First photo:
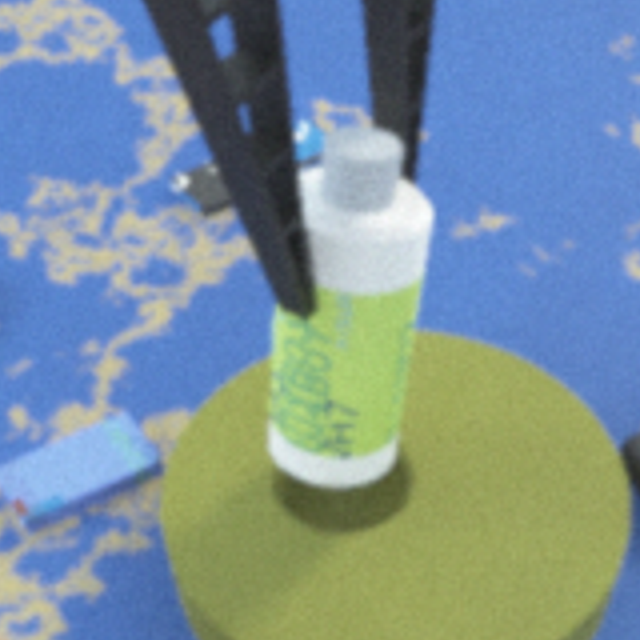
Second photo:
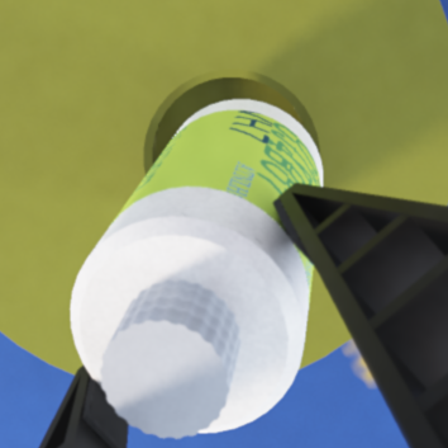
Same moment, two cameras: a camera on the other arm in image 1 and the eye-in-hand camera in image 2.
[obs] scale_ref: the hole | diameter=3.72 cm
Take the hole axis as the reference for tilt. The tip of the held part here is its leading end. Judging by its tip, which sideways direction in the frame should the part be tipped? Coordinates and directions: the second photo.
Left

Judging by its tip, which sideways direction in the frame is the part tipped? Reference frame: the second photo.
Right

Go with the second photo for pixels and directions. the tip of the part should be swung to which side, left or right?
left

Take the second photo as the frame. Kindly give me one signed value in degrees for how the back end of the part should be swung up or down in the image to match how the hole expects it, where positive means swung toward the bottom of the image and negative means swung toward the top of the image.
-8°

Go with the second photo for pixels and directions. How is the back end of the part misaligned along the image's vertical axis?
Tilted down

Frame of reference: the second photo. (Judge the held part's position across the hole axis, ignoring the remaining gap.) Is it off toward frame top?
No

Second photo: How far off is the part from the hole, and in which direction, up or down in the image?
1.7 mm down

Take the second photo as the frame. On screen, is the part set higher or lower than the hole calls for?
lower

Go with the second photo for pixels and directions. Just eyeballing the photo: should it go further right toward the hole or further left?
It should go further left.

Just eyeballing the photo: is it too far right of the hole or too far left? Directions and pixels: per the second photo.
It's too far right.

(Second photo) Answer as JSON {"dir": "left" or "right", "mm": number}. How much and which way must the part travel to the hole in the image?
{"dir": "left", "mm": 2.6}
